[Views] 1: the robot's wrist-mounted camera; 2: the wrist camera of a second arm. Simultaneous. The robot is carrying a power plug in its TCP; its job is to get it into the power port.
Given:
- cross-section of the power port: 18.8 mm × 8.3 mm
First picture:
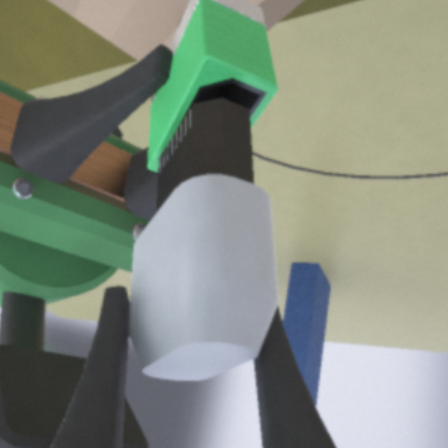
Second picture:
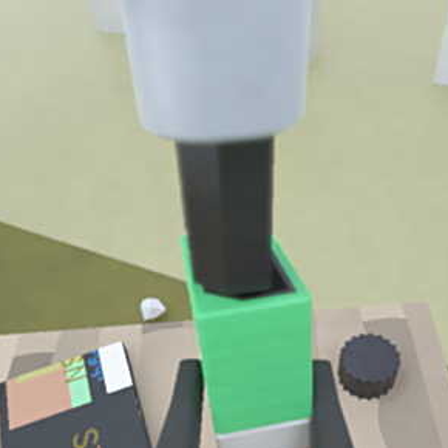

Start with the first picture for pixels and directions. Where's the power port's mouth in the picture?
[207, 132]
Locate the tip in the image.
[197, 139]
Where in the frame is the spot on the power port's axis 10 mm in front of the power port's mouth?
[209, 175]
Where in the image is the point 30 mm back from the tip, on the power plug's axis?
[196, 311]
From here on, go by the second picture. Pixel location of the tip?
[222, 249]
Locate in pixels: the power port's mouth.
[236, 260]
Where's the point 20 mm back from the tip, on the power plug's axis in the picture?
[209, 51]
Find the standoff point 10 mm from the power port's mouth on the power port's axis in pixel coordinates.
[228, 176]
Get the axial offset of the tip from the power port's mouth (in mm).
1.9 mm
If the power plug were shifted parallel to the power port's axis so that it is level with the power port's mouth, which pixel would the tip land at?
[224, 264]
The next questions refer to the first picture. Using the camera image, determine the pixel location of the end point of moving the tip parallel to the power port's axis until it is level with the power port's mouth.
[196, 131]
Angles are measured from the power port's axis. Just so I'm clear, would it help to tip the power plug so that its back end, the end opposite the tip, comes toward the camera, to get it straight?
Yes
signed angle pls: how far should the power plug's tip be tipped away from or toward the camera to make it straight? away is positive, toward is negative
+8.1°
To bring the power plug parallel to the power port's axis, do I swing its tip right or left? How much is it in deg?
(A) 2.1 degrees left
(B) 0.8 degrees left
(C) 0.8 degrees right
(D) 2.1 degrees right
A
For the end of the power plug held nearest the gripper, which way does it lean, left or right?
left
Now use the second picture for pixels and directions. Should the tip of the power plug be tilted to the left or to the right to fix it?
The tip should be tilted to the right.
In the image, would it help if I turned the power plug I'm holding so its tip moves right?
Yes
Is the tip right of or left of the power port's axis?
Left
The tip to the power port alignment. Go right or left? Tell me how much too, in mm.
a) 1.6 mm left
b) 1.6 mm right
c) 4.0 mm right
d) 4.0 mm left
b
